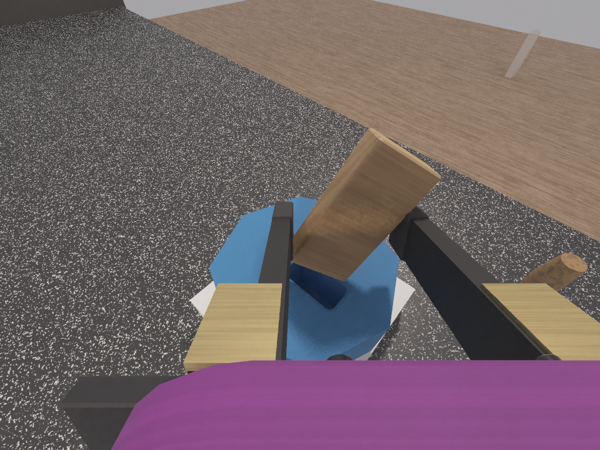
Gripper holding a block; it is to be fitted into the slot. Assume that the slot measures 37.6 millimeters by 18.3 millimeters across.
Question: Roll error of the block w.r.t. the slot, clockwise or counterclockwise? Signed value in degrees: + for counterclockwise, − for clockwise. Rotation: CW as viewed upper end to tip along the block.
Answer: +42
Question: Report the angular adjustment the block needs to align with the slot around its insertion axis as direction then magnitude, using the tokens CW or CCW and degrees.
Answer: CW 42
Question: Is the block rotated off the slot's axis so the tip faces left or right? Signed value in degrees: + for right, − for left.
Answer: -27
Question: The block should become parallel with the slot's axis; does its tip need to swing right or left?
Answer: Right
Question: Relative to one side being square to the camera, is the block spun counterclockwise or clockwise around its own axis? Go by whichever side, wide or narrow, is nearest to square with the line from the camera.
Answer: Counterclockwise
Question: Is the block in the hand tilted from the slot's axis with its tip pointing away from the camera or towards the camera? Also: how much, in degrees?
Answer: 21 degrees towards
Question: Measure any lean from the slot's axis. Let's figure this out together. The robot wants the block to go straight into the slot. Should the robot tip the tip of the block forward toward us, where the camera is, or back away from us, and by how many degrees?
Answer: Back away from us, 21 degrees.
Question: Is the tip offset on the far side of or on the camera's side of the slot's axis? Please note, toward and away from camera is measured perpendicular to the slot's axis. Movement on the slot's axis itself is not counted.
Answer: Far side
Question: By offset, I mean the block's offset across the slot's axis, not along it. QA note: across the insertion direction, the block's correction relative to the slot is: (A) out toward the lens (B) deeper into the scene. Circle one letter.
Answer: A
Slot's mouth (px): (315, 279)
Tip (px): (316, 262)
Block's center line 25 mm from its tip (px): (342, 230)
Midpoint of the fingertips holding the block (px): (342, 222)
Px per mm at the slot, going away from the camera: 1.5
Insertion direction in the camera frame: [0.00, 0.63, 0.78]
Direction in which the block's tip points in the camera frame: [-0.50, 0.72, 0.48]
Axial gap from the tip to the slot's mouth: 16.0 mm
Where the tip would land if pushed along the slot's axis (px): (315, 276)
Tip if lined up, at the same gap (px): (316, 265)
